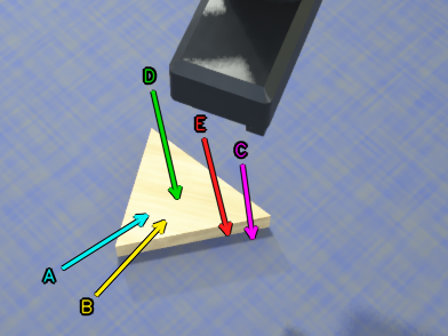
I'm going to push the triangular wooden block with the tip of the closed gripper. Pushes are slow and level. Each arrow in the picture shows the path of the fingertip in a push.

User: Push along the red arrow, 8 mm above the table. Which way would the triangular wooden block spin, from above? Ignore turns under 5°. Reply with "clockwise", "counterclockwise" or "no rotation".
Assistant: clockwise
